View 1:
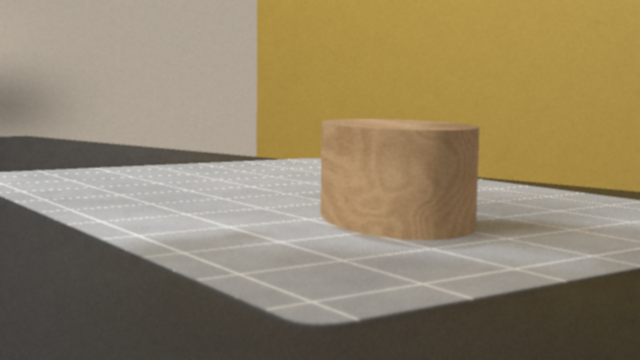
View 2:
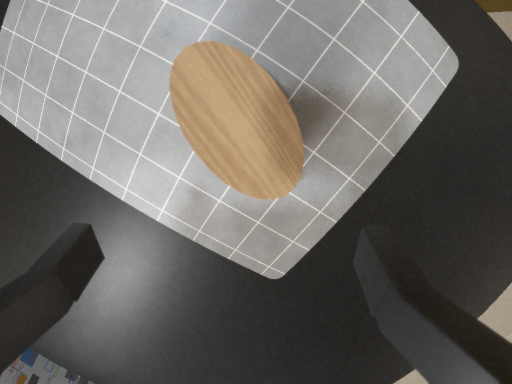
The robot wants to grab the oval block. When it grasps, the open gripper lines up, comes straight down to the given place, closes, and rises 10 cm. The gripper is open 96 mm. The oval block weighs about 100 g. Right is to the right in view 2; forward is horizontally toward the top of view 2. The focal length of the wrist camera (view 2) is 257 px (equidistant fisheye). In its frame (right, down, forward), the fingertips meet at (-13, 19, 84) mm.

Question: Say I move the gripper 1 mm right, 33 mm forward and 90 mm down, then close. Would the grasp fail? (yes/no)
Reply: no

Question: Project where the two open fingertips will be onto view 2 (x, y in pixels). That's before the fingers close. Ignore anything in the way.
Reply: (163, 110) and (318, 105)

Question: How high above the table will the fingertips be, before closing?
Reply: 17 mm

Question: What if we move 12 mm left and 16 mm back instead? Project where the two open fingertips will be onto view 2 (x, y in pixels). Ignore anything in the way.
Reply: (88, 266) and (316, 278)

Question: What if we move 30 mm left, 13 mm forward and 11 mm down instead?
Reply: (52, 198) and (270, 197)
